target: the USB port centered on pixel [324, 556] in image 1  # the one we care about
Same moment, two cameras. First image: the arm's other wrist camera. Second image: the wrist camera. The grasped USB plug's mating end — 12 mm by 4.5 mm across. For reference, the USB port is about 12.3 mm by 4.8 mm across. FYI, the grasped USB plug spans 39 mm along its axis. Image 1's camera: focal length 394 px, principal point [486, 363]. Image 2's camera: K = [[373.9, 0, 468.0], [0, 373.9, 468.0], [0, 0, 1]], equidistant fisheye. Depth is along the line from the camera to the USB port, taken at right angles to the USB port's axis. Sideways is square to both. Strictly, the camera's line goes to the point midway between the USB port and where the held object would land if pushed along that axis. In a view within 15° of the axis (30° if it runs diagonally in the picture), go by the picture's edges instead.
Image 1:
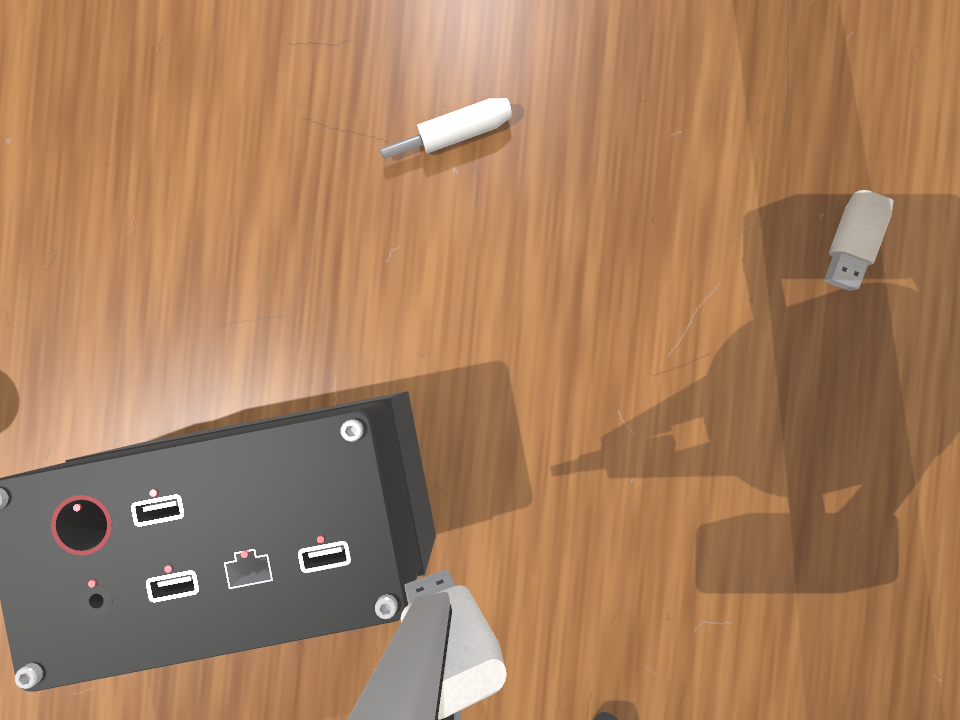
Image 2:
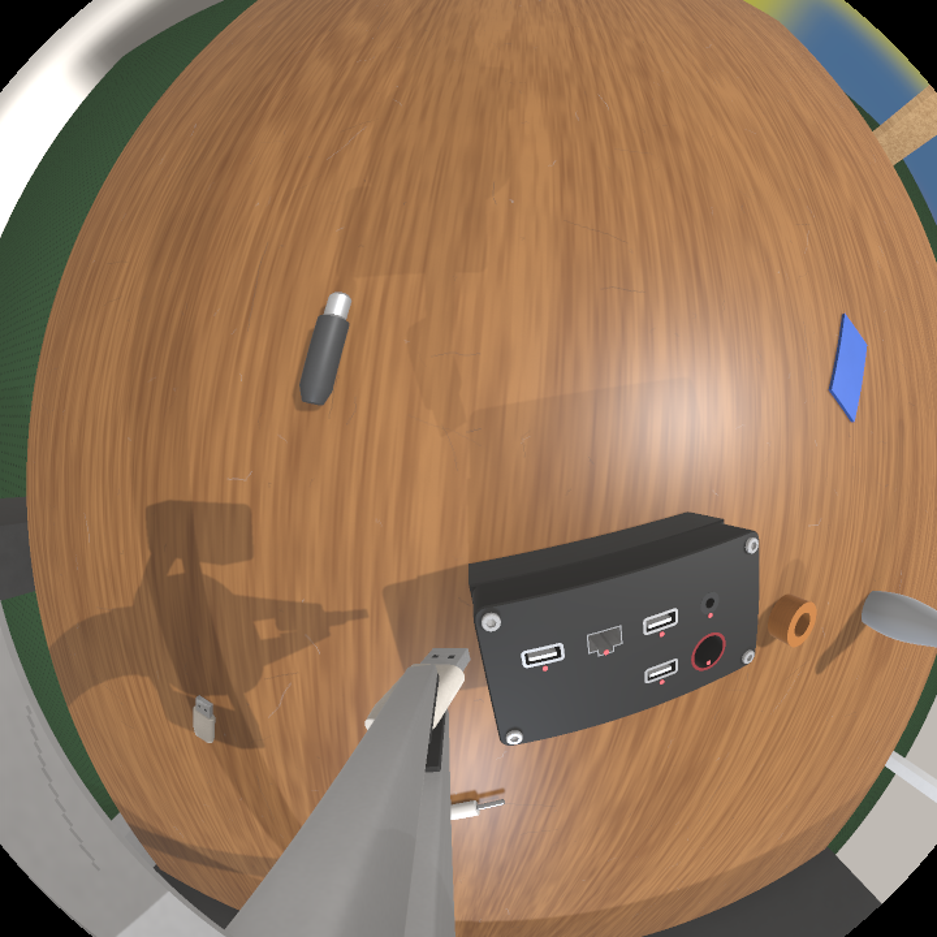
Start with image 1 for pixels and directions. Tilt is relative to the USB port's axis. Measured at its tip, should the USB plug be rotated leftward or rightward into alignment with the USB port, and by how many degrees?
Rightward, 15°

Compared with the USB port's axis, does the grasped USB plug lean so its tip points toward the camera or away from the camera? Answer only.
away

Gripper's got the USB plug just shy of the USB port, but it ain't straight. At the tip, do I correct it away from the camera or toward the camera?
Toward
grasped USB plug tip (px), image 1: [427, 584]
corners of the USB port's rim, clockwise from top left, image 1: [301, 552], [343, 544], [347, 561], [304, 569]
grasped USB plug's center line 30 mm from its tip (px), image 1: [454, 654]
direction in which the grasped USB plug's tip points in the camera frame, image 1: [-0.32, 0.06, 0.95]
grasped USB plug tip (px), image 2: [451, 653]
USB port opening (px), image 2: [543, 655]
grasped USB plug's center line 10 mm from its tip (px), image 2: [439, 670]
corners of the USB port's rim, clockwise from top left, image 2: [524, 653], [560, 645], [561, 657], [526, 665]
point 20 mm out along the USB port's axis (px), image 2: [555, 686]
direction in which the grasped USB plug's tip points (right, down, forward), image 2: [0.31, -0.06, 0.95]
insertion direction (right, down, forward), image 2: [0.00, 0.00, 1.00]
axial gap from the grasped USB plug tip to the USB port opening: 5.5 mm
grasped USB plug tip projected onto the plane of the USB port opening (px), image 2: [452, 645]
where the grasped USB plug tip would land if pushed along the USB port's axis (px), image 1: [430, 573]
